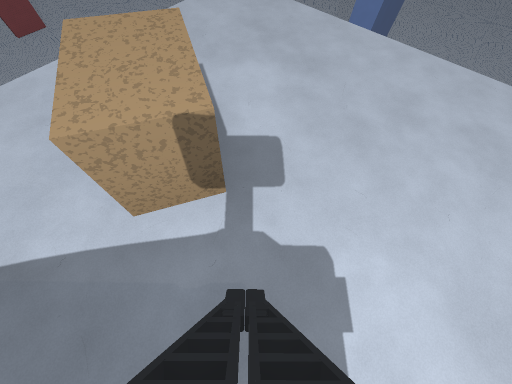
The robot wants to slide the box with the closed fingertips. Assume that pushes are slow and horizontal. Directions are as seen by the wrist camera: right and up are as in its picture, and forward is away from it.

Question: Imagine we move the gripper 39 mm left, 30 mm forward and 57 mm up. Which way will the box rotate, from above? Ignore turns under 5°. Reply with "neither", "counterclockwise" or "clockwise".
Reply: neither

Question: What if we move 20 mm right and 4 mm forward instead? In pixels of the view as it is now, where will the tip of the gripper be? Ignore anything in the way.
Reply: (286, 293)

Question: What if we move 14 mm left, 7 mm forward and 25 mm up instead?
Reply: (217, 241)
